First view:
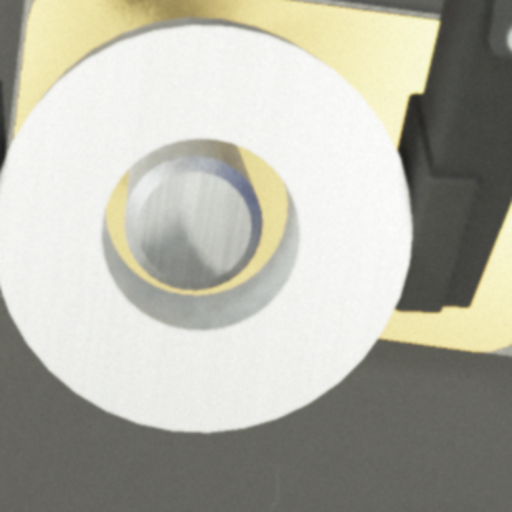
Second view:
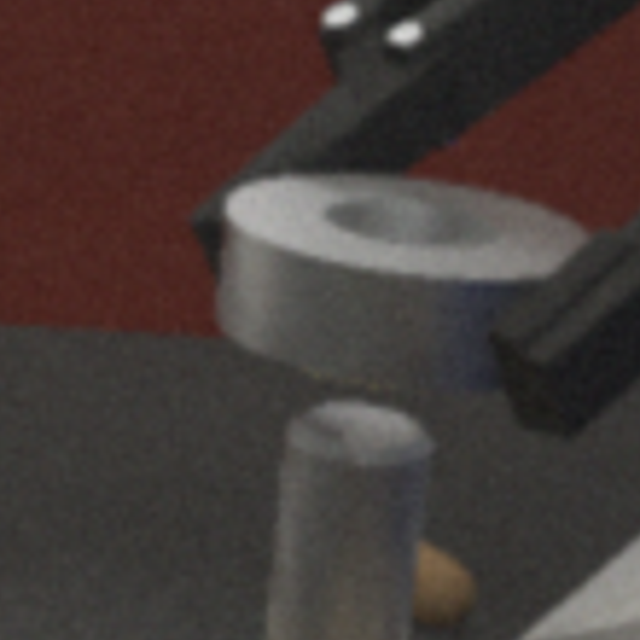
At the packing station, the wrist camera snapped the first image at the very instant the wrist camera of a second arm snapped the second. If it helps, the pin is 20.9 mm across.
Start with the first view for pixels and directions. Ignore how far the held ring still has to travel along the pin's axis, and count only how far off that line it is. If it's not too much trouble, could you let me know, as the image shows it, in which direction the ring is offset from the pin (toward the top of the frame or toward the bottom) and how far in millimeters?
Toward the top of the frame, 6 mm
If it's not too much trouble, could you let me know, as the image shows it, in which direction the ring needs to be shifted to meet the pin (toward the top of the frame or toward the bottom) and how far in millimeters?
Toward the bottom of the frame, 6 mm
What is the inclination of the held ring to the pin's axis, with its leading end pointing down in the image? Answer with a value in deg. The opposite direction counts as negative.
0
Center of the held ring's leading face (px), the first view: (196, 207)
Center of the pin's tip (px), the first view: (194, 227)
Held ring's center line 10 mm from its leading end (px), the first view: (198, 224)
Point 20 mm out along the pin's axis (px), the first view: (199, 263)
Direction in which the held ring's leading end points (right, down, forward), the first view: [0.03, -0.21, 0.98]
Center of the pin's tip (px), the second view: (361, 425)
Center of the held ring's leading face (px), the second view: (400, 331)
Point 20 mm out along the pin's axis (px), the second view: (375, 290)
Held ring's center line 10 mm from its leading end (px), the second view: (407, 263)
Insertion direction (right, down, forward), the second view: [-0.04, 0.87, 0.50]
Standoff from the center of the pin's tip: 13 mm
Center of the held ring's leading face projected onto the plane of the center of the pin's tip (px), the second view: (390, 417)
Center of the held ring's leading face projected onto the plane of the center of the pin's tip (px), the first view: (193, 187)
